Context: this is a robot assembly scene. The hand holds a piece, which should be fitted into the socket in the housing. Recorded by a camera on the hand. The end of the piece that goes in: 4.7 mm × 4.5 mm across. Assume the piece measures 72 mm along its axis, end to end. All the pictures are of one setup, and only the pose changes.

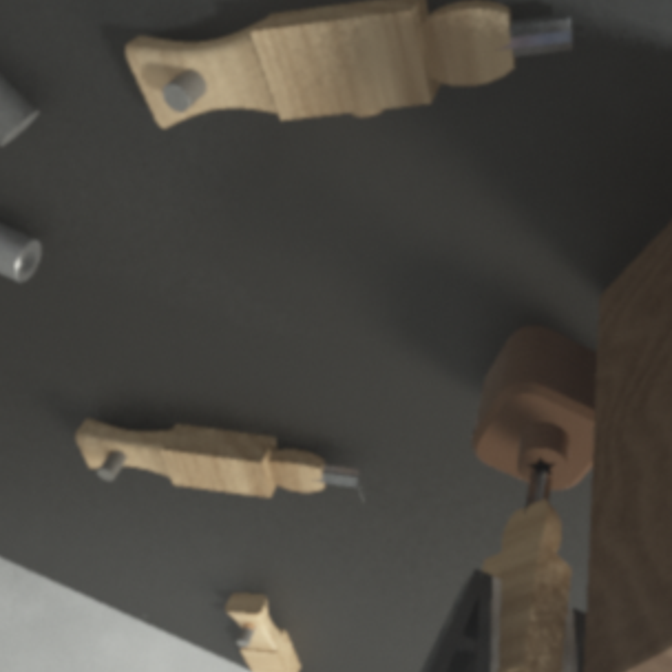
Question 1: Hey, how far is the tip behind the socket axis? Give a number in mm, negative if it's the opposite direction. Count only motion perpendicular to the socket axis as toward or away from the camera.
1.7
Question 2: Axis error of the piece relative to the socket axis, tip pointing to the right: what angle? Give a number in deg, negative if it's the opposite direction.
1
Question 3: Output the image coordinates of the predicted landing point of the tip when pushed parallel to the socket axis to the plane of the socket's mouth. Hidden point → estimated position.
(540, 473)
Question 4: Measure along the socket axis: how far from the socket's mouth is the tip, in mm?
1.2 mm

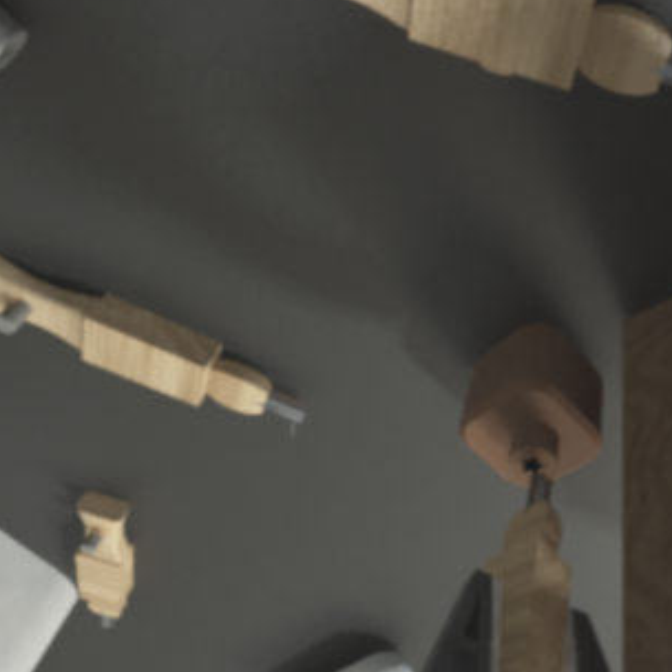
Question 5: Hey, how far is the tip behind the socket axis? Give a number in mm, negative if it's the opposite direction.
0.7
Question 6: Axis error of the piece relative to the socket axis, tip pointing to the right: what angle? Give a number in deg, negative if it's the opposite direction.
2
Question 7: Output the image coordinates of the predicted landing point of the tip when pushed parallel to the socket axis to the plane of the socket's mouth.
(542, 469)
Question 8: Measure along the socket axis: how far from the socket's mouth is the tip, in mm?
2.9 mm

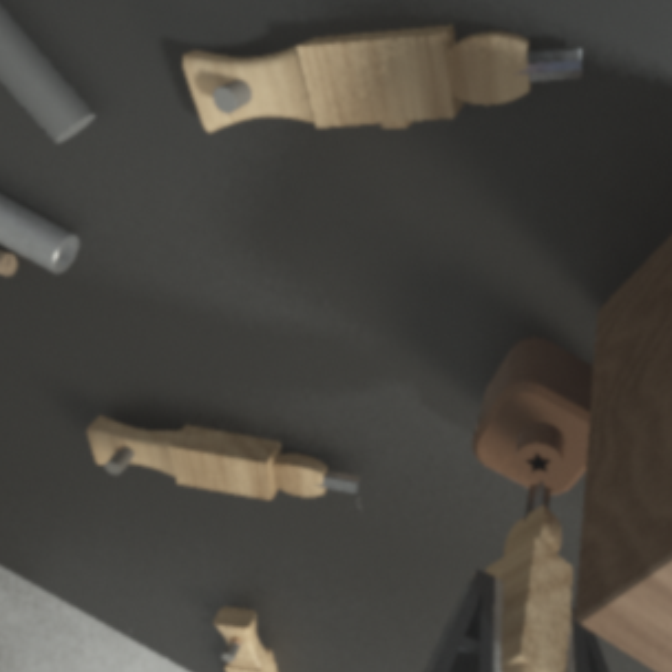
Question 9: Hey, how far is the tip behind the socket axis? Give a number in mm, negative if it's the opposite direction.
1.0
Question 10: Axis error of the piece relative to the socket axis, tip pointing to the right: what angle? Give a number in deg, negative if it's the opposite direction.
-1
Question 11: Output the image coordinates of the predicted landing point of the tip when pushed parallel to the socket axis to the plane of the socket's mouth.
(542, 467)
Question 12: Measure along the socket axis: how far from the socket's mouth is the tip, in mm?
7.1 mm

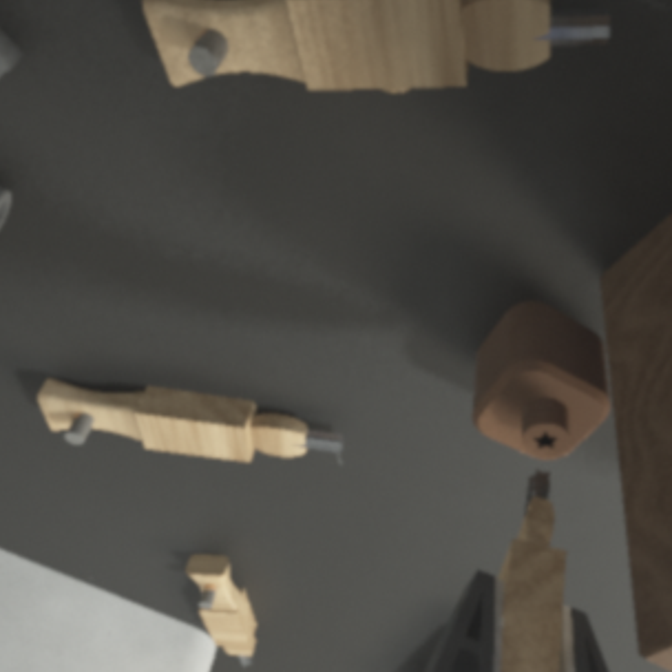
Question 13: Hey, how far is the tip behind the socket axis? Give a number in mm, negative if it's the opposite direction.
-1.0
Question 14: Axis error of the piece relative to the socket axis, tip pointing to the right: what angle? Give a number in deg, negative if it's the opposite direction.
5
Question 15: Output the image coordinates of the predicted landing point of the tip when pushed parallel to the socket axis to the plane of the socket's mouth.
(540, 438)
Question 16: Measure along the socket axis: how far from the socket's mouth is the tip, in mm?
11.1 mm

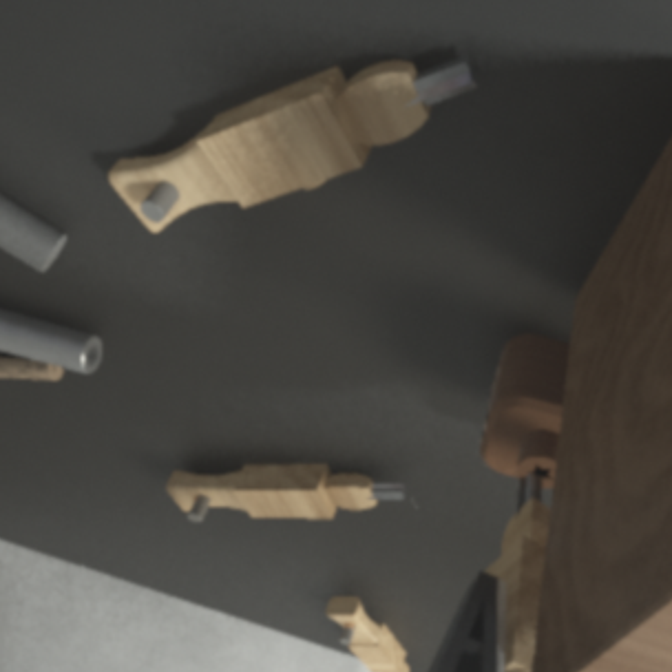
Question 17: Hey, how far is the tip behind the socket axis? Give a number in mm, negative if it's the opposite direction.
-4.0
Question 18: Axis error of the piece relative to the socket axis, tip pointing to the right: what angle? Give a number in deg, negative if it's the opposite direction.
-3
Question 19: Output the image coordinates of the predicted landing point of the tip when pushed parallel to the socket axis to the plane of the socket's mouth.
(534, 460)
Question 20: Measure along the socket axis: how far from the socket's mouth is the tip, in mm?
5.3 mm

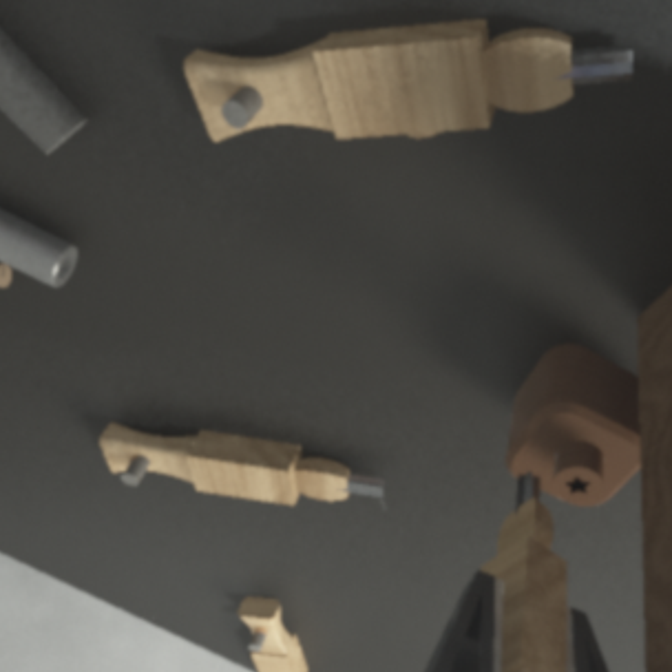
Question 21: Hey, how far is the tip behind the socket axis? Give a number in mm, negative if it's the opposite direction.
-1.2
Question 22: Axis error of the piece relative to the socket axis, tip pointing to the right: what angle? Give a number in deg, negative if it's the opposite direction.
-3
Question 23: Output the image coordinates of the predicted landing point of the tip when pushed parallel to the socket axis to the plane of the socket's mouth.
(529, 477)
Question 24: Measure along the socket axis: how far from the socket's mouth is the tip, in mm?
0.3 mm

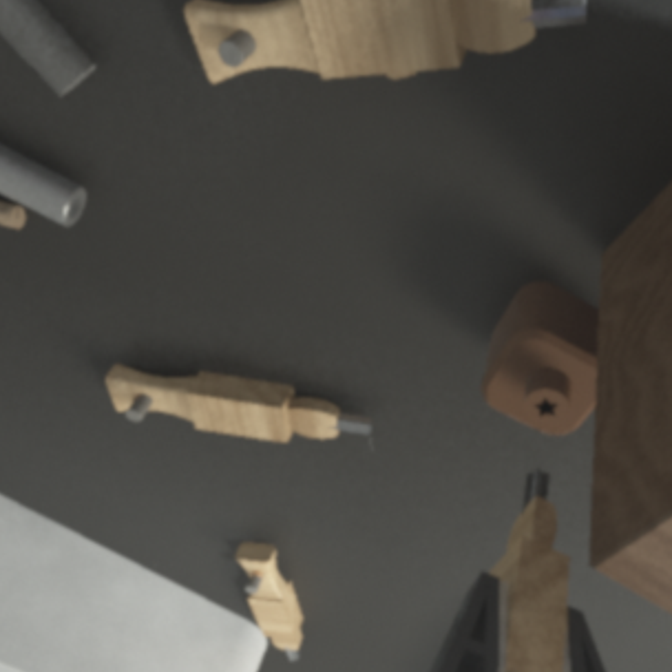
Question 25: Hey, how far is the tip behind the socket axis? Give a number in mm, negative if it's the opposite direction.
0.0
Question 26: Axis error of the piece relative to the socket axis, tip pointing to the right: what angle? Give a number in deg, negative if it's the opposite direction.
0
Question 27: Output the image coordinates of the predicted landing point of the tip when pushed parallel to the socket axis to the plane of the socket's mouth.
(546, 407)
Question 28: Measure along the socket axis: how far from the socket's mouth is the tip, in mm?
22.0 mm
